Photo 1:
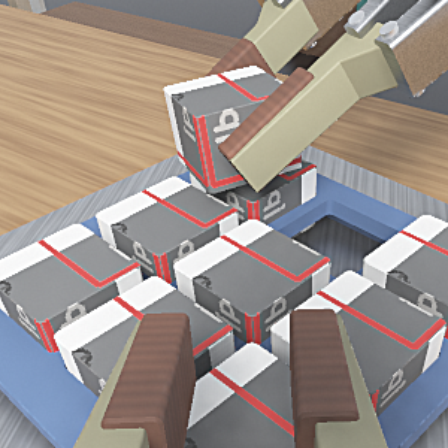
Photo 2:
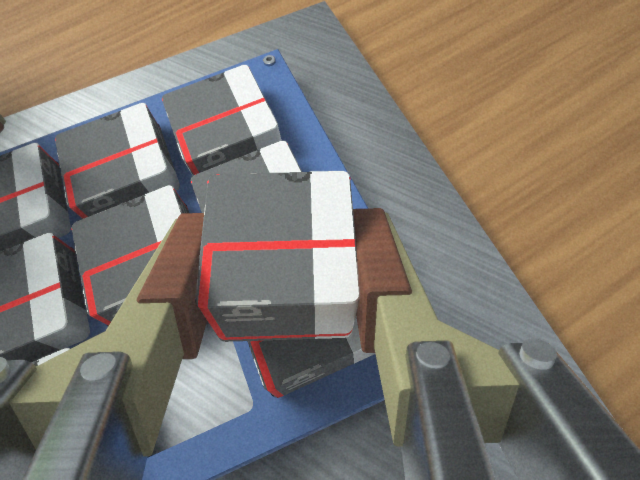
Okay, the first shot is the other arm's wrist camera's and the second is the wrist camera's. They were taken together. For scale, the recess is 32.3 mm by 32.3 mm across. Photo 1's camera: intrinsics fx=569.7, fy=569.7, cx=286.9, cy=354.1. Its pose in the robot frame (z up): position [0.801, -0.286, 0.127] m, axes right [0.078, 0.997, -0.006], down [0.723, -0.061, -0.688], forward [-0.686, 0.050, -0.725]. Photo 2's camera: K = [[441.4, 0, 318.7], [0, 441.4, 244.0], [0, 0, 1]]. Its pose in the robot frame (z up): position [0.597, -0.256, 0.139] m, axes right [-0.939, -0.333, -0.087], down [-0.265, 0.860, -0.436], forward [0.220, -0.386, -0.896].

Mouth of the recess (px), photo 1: [336, 236]
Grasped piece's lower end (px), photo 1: [238, 163]
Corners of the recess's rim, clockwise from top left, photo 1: [265, 238], [329, 198], [406, 234], [343, 281]
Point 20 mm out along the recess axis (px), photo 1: [339, 180]
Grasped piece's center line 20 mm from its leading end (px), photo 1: [229, 99]
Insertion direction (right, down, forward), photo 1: [0.01, 0.69, 0.73]
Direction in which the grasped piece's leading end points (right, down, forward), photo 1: [0.08, 0.73, 0.68]
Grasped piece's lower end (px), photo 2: [285, 278]
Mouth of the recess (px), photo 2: [179, 375]
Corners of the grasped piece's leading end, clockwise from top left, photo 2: [226, 226], [344, 223], [352, 337], [217, 342]
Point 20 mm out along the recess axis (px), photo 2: [147, 360]
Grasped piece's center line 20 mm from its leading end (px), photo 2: [279, 240]
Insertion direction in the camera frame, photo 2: [0.09, 0.44, 0.90]
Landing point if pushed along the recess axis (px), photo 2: [293, 298]
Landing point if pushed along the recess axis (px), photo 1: [241, 204]
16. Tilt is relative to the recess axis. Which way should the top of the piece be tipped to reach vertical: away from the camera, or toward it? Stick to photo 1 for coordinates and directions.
toward
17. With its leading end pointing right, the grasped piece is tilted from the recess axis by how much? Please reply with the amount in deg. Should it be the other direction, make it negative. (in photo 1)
4
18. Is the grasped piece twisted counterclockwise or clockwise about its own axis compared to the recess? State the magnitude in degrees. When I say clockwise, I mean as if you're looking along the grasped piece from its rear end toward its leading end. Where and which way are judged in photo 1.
Clockwise, 21°
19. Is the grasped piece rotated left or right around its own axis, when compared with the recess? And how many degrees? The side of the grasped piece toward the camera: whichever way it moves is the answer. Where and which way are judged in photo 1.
Left, 21°
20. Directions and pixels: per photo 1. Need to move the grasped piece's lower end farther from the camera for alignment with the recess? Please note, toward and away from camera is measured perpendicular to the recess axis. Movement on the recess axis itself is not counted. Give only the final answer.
No
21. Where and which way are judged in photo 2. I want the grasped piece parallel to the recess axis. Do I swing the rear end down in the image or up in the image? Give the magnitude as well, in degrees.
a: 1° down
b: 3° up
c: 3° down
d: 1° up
c
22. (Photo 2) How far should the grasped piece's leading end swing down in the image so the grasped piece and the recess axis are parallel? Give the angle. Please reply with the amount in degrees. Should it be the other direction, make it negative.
-3
